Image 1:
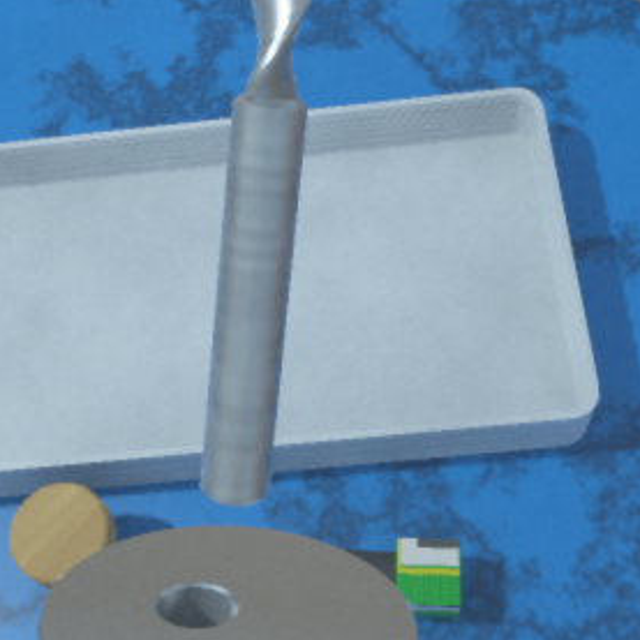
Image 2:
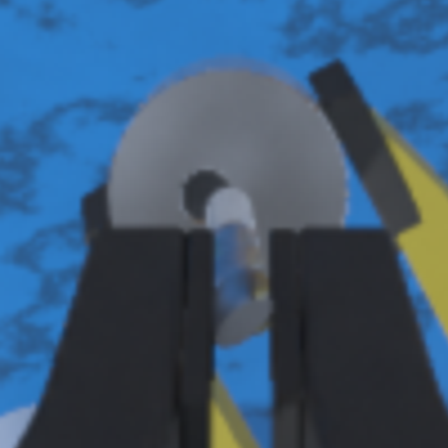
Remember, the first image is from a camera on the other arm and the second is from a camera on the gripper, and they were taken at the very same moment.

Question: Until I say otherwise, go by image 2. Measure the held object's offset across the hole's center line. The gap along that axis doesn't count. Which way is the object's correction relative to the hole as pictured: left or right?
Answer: Left
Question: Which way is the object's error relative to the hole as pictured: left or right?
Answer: Right
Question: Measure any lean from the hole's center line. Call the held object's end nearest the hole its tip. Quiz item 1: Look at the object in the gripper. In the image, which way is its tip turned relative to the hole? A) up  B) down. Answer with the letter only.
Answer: B
